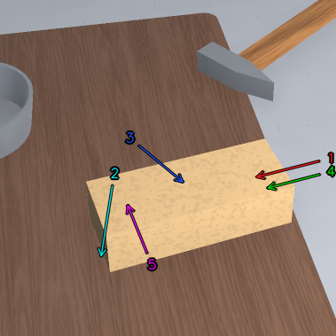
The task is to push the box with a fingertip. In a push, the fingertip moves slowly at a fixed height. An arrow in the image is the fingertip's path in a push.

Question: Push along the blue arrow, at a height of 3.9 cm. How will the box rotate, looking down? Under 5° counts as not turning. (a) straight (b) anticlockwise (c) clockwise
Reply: a
